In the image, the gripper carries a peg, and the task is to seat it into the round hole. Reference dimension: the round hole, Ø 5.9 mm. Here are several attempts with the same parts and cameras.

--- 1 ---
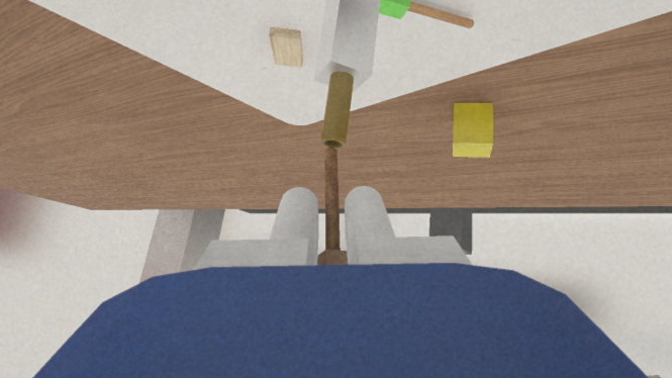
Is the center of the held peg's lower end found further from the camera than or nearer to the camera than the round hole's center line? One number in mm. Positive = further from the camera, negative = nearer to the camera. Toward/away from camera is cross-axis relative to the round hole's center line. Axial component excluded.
+4.4
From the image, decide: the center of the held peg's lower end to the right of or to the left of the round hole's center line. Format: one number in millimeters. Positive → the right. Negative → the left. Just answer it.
-0.5
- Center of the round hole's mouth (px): (333, 144)
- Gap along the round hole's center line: 0.5 mm

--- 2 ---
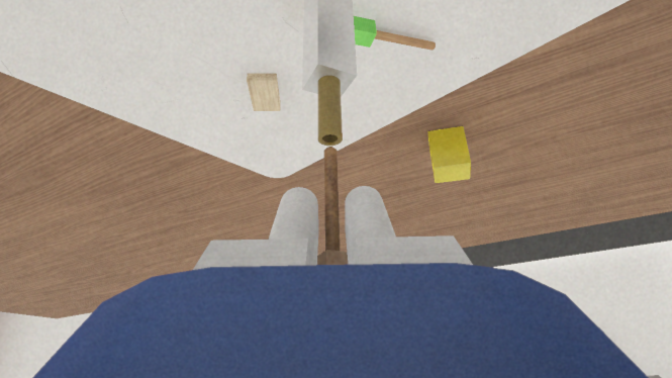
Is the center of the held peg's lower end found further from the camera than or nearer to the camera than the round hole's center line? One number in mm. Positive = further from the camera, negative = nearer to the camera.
+0.3
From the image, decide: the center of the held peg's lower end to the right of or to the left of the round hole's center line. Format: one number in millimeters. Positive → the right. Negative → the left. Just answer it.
0.0
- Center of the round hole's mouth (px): (330, 139)
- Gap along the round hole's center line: 3.9 mm

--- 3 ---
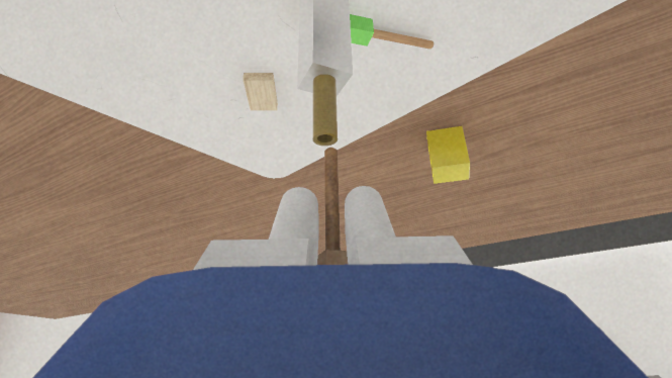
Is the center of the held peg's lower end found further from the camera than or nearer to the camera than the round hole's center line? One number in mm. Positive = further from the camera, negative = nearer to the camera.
+3.4
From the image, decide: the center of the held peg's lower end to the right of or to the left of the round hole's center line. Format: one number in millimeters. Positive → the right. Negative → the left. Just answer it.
+2.1
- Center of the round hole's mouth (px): (325, 139)
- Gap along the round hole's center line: 2.2 mm

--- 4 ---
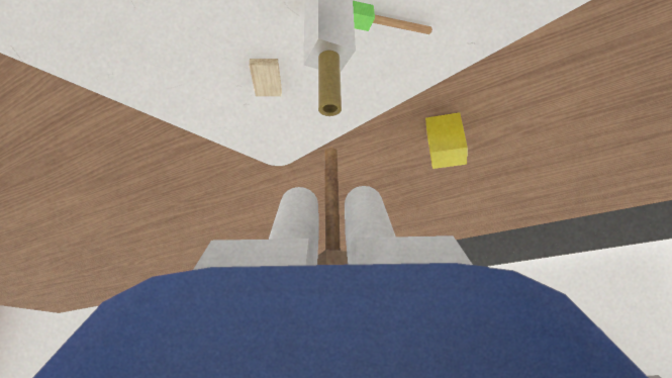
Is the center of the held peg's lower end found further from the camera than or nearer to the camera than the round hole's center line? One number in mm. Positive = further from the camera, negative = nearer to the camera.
-0.3
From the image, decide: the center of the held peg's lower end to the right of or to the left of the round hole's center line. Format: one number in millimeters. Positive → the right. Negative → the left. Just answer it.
0.0
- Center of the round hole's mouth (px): (330, 109)
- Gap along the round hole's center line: 18.8 mm

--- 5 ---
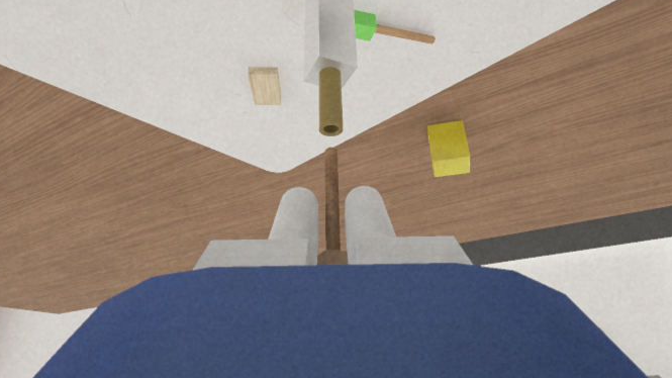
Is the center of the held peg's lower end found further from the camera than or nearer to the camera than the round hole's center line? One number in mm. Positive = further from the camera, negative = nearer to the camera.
-0.1
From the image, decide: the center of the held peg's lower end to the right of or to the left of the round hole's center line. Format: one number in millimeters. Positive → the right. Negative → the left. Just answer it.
-0.1
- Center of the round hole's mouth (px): (331, 130)
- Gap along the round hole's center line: 8.6 mm
